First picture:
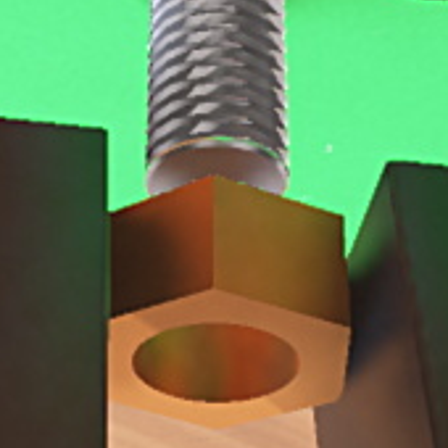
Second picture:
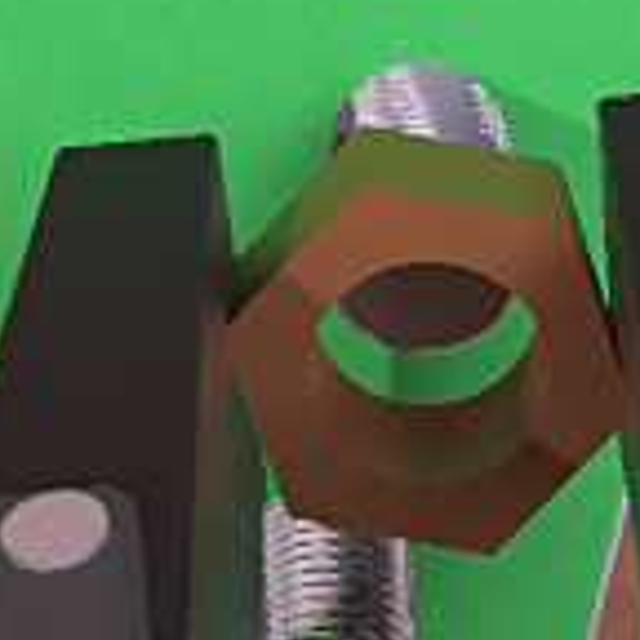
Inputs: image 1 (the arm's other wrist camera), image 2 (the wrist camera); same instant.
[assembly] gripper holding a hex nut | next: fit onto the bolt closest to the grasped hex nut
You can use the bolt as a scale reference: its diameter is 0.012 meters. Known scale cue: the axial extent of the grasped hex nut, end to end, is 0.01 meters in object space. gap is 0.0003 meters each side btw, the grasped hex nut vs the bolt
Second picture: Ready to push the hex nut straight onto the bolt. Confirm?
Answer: Yes. It's lined up and straight, so guide it straight on.
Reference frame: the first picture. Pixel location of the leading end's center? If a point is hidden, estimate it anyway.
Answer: (214, 253)
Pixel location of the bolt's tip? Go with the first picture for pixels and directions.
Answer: (215, 185)
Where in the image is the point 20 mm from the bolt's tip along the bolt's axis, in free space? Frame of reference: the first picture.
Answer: (214, 402)
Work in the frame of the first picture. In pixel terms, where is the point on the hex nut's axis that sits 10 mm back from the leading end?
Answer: (214, 362)
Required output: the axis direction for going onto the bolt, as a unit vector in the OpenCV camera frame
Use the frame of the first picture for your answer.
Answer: [0.12, -0.85, 0.51]
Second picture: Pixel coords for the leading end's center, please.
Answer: (425, 301)
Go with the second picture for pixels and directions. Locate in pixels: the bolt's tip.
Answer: (424, 263)
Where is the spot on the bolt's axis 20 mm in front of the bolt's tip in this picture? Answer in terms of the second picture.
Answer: (430, 406)
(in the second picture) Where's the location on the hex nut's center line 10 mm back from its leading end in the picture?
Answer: (428, 373)
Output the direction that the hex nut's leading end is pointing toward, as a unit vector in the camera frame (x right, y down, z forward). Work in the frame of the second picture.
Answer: [0.02, -0.28, 0.96]
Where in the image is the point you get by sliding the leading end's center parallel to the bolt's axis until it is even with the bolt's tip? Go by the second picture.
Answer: (423, 259)
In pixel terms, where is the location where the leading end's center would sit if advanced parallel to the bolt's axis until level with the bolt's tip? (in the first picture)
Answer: (215, 187)
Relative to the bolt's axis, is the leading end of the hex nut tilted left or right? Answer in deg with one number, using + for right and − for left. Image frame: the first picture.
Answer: -0.2
